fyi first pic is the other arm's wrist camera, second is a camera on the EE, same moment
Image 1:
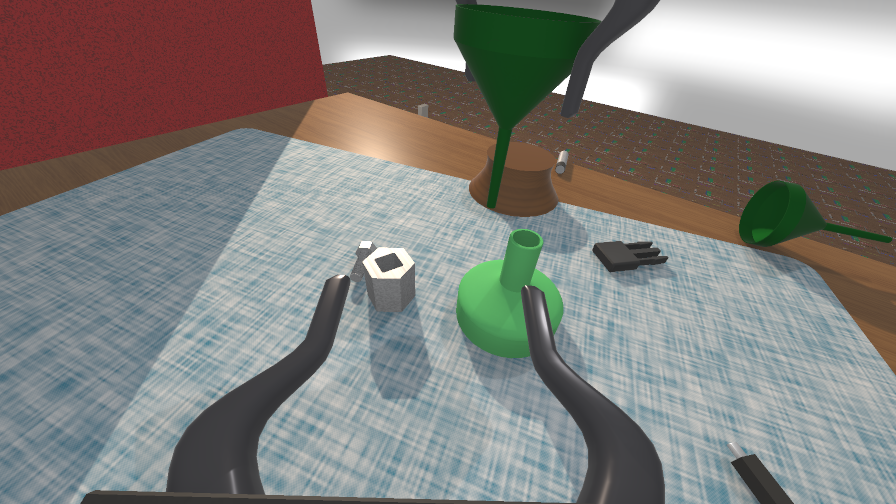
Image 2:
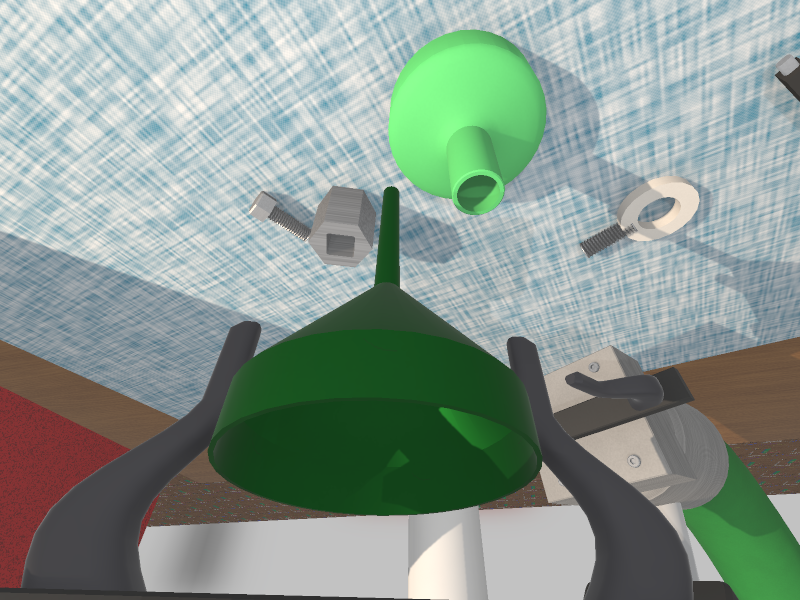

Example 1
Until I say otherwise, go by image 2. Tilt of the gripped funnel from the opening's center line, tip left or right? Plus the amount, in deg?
0.5° left
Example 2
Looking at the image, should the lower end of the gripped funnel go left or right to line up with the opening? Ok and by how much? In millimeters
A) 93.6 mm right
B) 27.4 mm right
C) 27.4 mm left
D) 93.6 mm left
B
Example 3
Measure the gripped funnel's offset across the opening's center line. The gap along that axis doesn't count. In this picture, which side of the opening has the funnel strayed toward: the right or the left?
It has strayed toward the left.
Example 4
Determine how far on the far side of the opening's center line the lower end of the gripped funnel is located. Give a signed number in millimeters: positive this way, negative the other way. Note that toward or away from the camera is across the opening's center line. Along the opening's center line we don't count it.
-5.7
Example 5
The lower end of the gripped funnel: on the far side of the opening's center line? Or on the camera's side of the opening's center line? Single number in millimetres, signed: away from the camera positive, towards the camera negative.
-5.7
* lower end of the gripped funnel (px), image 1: [491, 205]
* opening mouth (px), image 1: [526, 238]
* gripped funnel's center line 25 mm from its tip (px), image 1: [499, 162]
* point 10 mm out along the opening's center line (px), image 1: [531, 222]
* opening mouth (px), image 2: [478, 194]
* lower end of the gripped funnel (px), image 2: [391, 193]
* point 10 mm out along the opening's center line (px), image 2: [482, 212]
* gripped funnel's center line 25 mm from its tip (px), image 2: [388, 244]
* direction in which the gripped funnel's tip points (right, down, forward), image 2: [0.00, -0.74, 0.68]
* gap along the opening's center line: 3.5 mm
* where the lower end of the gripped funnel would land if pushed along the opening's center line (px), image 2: [391, 187]
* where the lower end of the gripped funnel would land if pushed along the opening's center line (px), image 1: [490, 211]
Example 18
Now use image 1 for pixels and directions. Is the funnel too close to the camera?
No.
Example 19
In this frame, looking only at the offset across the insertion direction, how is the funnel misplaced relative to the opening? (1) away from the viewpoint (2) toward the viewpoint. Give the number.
1
